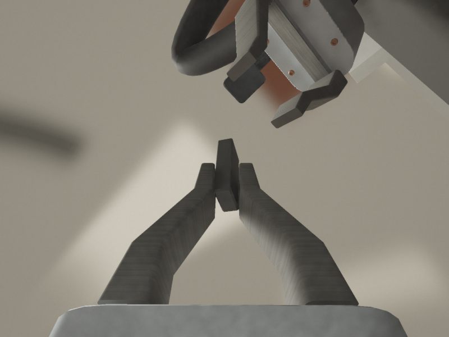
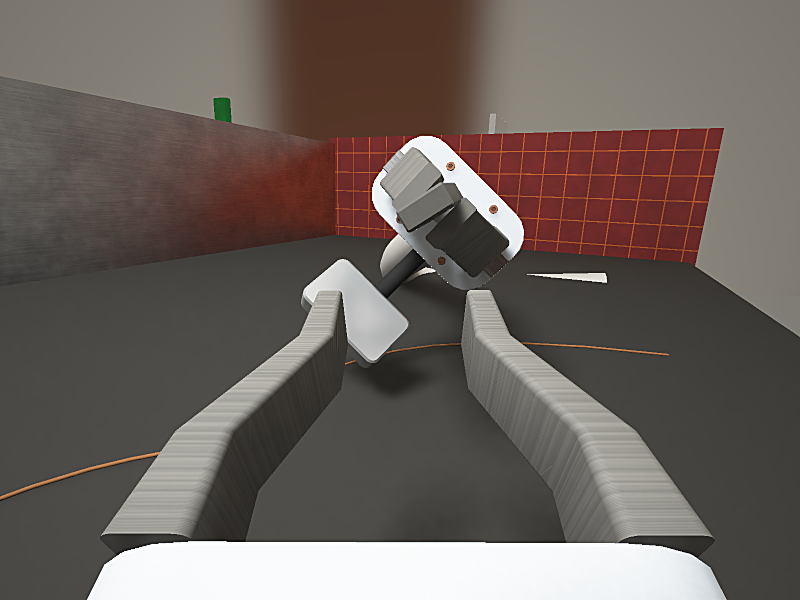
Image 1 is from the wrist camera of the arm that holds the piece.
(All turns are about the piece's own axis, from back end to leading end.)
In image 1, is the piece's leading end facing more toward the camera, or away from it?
away
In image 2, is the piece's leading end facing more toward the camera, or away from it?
toward
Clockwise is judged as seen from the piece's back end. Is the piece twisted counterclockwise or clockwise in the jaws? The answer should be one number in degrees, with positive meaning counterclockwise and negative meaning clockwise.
14
